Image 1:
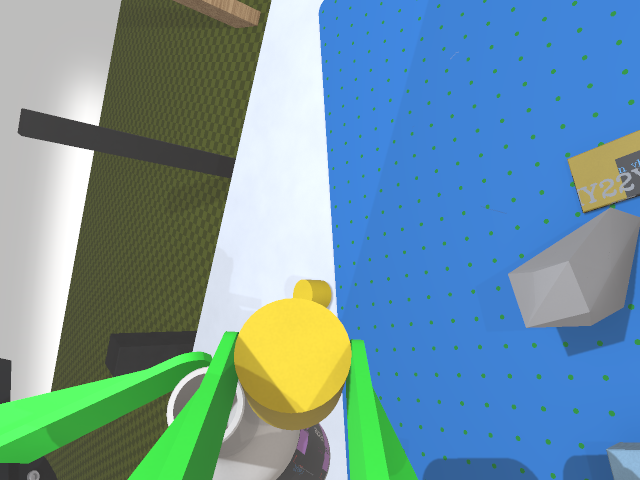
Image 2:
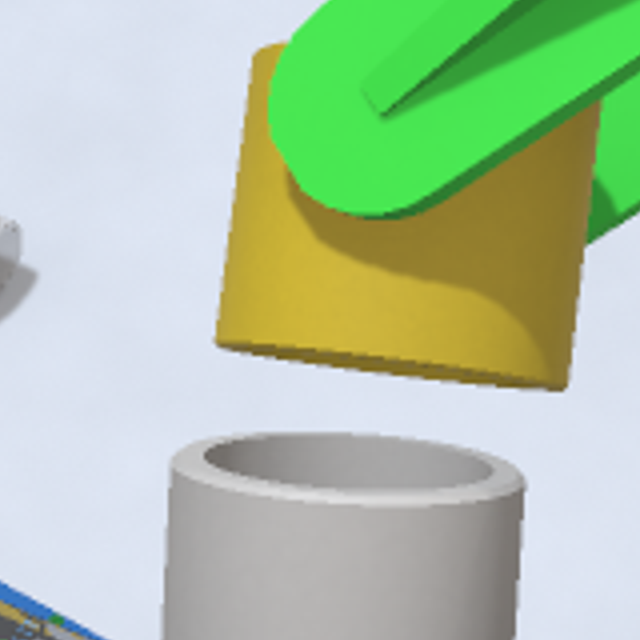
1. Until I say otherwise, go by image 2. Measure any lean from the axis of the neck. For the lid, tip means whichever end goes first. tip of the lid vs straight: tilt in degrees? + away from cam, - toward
-10°

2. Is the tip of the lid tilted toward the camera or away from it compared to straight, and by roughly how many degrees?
Toward the camera, 10°

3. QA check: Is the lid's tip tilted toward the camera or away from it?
The tip is tilted 10° toward the camera.

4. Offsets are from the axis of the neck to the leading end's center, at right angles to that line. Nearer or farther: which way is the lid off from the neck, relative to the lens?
Farther

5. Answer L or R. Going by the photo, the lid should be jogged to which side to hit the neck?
L

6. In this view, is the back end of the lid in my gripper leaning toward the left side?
No

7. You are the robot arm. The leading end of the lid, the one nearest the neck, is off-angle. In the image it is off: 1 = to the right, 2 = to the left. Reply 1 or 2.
2

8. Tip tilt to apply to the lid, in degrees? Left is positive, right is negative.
-4°
